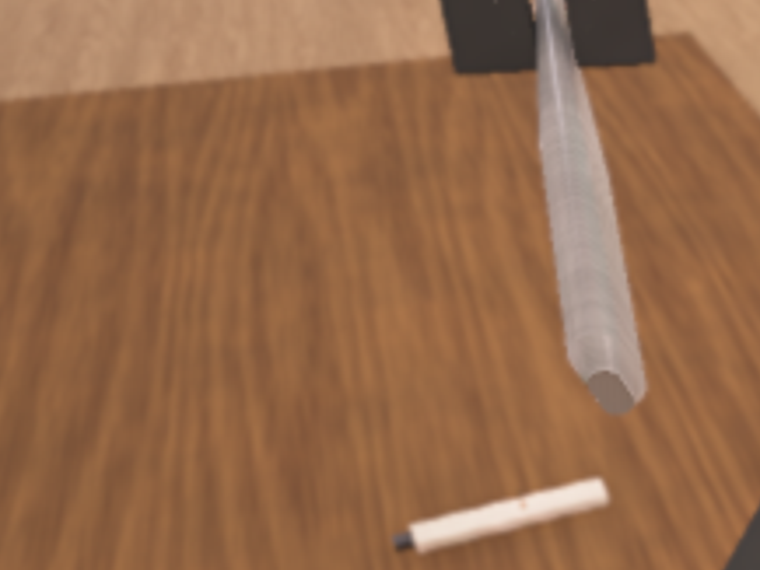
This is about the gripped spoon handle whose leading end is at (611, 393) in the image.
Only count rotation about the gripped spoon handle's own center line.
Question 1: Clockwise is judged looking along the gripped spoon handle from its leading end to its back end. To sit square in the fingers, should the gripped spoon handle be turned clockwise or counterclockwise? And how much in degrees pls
Clockwise, 16 degrees

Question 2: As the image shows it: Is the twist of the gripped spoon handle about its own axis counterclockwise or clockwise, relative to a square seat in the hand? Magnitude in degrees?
Counterclockwise, 16 degrees

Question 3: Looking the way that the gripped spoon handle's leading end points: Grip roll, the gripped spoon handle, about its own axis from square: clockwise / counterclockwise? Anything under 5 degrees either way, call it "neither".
Clockwise

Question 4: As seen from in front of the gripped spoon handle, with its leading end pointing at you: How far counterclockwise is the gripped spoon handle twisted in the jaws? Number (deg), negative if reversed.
16
